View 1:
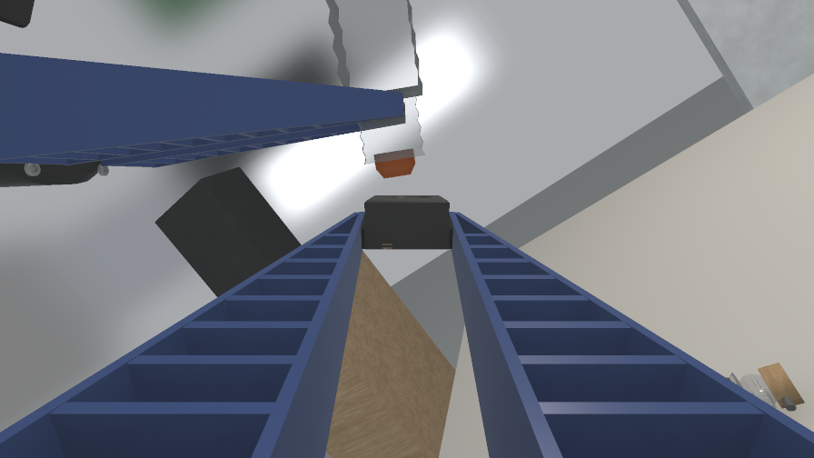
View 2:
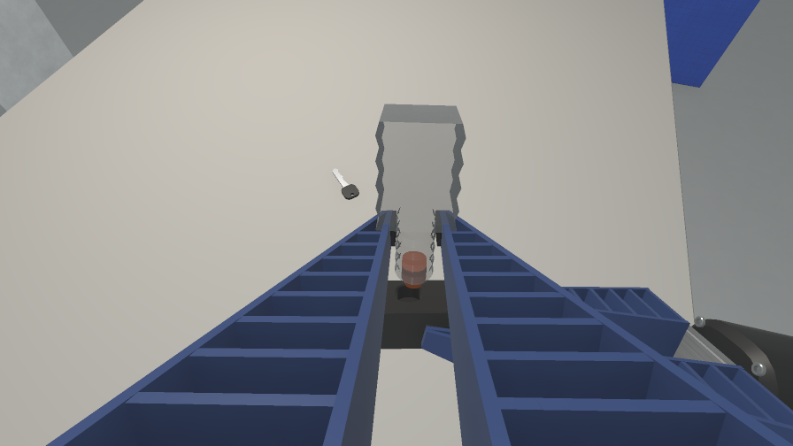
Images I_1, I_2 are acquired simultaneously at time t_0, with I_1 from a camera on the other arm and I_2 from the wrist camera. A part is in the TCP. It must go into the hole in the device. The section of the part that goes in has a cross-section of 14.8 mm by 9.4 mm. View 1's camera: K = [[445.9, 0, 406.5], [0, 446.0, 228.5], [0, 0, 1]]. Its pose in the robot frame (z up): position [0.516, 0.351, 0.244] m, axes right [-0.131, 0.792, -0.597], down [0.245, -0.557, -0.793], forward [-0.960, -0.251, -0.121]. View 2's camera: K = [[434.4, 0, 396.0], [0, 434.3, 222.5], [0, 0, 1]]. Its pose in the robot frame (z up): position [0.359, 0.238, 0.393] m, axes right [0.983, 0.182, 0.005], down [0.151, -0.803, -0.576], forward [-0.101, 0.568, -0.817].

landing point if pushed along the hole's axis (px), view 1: (397, 197)
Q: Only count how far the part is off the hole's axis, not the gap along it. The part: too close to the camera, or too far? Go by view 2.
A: Too close
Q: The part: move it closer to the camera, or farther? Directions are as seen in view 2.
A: Farther
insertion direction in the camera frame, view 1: [0.00, 0.99, 0.12]
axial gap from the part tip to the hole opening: 7.8 mm
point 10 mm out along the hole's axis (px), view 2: (408, 270)
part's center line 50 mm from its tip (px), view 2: (418, 157)
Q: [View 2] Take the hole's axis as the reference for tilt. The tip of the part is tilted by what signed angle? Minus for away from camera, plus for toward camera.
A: -9°
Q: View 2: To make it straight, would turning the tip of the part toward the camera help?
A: Yes
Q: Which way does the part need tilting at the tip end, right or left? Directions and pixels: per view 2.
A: Right
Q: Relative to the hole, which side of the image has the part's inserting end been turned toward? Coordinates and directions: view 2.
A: Left
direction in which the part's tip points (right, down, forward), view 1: [0.15, 0.98, 0.15]
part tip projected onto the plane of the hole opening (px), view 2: (413, 298)
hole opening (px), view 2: (408, 292)
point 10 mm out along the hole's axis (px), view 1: (411, 170)
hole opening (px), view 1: (411, 197)
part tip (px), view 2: (413, 280)
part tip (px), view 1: (397, 176)
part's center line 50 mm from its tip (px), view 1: (375, 35)
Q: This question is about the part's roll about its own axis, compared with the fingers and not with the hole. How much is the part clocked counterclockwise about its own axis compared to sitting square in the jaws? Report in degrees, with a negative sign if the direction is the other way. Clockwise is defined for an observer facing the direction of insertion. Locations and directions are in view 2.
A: 0
